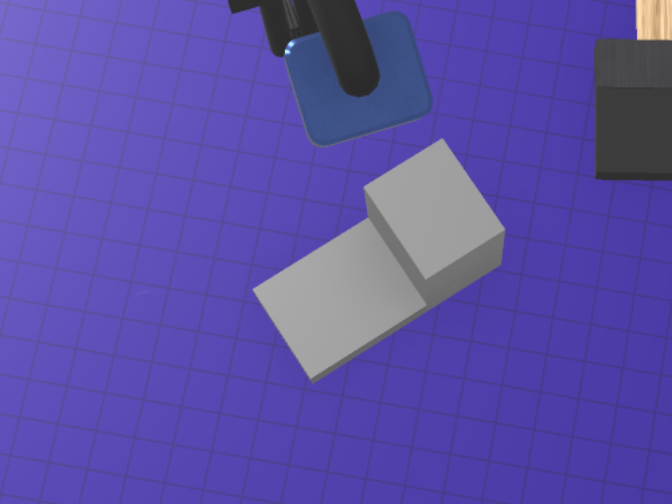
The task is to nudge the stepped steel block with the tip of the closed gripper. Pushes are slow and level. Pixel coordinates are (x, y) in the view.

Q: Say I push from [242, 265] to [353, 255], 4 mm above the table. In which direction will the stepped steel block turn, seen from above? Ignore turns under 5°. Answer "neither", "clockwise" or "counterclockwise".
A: counterclockwise
